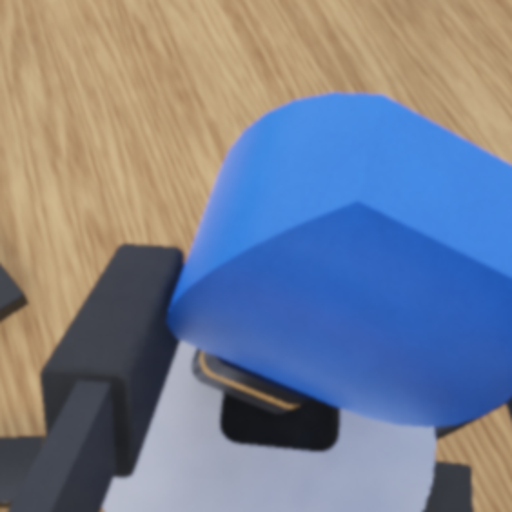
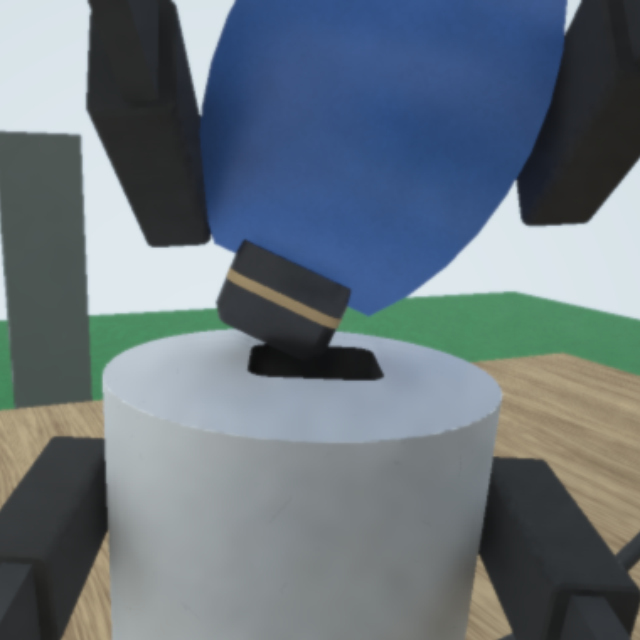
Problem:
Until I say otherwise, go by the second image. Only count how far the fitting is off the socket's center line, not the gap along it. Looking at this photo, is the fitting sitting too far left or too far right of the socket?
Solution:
It's sitting too far left.
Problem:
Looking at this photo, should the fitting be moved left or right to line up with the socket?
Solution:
It should be moved right.
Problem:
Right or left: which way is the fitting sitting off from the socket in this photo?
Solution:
left
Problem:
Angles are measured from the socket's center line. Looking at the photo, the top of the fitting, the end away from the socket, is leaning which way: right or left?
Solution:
right
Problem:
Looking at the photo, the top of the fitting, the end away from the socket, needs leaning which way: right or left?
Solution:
left
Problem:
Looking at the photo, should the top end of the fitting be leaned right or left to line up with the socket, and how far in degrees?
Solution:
Left, 21°
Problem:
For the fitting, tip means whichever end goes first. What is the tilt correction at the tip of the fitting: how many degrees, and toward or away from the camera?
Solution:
5° toward the camera
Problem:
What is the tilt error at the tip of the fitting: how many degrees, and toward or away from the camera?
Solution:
5° away from the camera
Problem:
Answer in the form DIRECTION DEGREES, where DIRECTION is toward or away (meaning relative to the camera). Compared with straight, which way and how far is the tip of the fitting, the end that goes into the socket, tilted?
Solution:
away 5
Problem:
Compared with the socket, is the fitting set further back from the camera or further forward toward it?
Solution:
Further back
